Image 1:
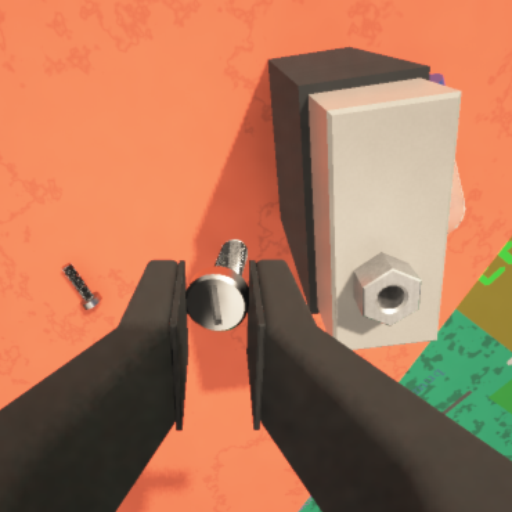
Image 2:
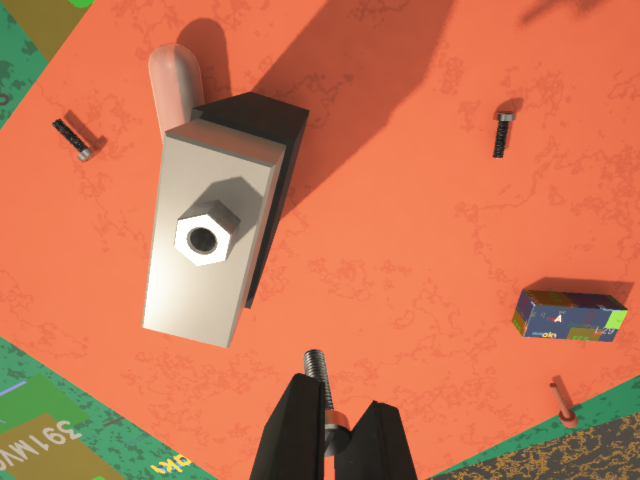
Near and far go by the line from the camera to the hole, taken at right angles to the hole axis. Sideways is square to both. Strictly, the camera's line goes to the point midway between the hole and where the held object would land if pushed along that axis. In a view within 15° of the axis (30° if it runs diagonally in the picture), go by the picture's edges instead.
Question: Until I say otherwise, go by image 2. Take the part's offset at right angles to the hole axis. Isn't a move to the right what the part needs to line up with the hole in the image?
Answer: No
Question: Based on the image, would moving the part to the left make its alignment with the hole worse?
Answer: No
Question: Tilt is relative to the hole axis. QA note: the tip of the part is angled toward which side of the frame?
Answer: Left
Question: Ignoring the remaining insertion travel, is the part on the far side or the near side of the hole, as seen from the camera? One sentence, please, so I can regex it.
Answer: It is on the far side.
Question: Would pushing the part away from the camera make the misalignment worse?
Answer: Yes
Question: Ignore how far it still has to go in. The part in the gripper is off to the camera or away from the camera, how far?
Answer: Away from the camera, 20.2 mm.
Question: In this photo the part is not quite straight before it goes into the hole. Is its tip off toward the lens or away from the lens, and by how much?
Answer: Toward the lens, 2°
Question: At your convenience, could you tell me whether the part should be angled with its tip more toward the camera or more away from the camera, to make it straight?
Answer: Away
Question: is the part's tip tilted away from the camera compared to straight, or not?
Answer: no
